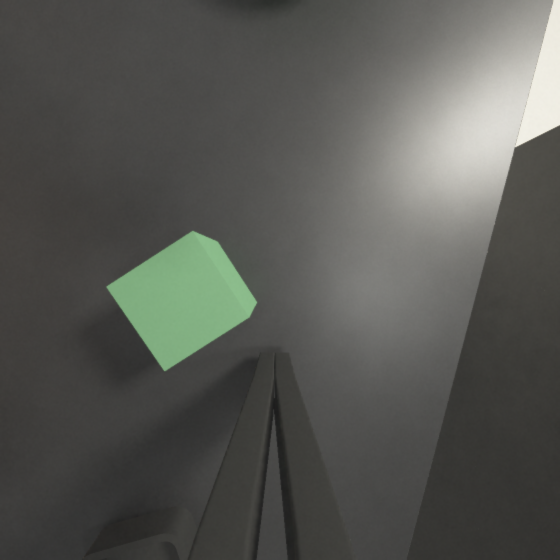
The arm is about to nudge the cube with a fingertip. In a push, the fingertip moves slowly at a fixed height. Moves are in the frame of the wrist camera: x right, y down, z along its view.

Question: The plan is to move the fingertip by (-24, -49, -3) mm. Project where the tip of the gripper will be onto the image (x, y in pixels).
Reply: (232, 289)

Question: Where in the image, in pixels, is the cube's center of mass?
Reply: (195, 295)

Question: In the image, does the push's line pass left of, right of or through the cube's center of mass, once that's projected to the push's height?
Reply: Right of it

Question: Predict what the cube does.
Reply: It slides, and turns counterclockwise by about 35° (seen from above).
